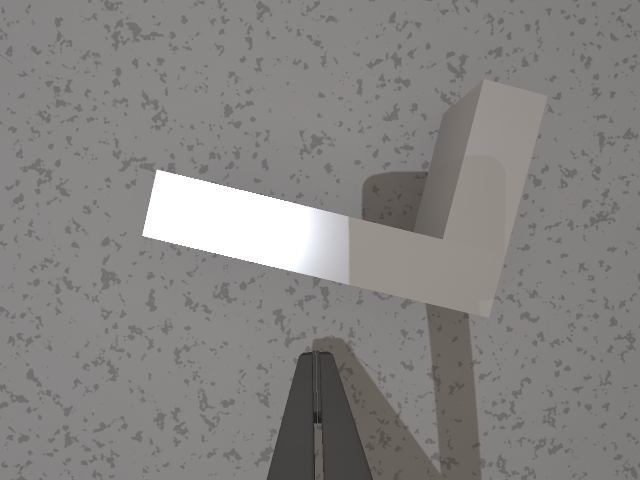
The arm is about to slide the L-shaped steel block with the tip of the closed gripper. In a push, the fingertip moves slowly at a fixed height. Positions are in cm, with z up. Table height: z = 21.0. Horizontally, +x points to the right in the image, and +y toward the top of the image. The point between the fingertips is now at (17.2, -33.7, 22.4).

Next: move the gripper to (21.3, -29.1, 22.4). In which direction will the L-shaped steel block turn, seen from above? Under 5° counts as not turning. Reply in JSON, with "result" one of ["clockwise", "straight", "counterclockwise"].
{"result": "counterclockwise"}

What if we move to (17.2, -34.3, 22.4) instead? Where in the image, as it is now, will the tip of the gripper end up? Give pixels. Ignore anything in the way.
(316, 373)

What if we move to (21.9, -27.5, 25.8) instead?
(492, 182)

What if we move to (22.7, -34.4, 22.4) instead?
(457, 375)
